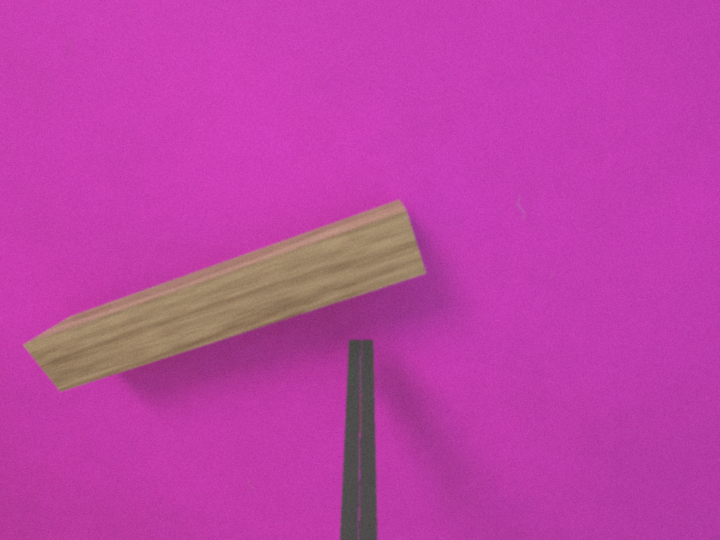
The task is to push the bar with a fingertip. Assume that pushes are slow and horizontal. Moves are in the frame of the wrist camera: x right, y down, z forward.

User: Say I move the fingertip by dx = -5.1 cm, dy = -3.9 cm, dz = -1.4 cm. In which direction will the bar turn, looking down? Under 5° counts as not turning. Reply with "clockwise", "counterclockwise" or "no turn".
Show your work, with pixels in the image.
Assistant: The push goes from (361, 353) to (215, 251).
In the image, it goes mostly left.
The center of mass is at (226, 297).
The push's line passes above the center of mass.
Pushing left, above the center of mass, turns it counterclockwise.
Answer: counterclockwise
